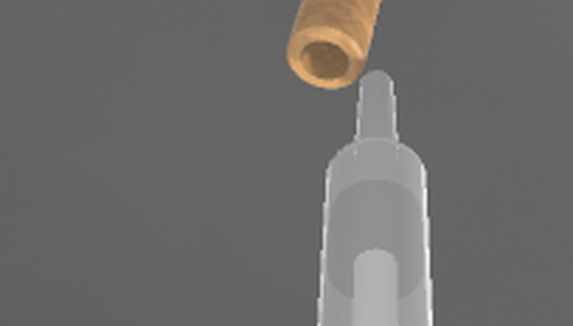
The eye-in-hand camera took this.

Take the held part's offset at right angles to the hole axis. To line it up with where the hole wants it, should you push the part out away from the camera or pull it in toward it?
Pull in
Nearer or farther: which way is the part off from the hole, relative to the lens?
Farther
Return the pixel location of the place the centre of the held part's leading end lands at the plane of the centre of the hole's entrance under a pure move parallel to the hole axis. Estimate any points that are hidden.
[377, 81]
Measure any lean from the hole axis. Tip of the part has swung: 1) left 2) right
1
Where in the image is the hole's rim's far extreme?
[320, 78]
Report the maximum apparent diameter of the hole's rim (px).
50 px
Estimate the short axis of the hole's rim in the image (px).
38 px
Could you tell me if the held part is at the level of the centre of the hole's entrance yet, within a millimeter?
Yes
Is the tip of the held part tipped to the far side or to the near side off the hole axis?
Far side
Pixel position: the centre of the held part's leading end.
[376, 84]
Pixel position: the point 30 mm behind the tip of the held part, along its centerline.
[375, 305]
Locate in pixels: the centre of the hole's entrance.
[324, 60]
